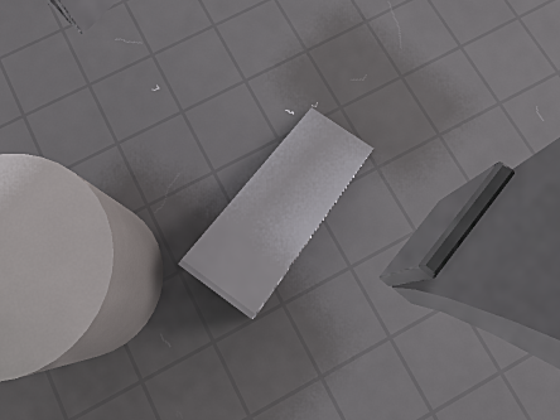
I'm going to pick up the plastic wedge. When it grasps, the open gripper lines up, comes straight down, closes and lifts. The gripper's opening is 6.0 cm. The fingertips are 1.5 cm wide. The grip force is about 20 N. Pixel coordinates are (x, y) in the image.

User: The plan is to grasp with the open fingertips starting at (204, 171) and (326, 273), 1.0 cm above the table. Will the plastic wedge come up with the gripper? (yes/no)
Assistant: yes
